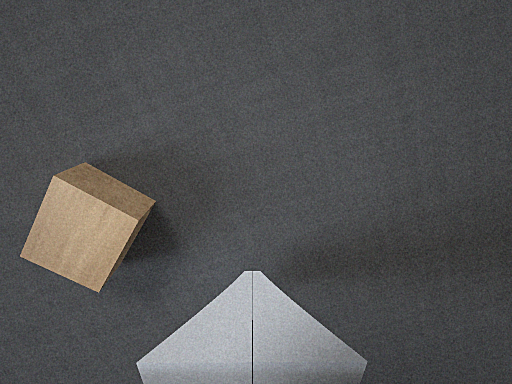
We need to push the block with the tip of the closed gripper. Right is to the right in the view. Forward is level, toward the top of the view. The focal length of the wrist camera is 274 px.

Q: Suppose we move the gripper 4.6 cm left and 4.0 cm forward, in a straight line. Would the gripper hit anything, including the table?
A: Yes.

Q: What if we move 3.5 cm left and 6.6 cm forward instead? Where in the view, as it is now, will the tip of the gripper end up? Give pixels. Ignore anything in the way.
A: (157, 138)
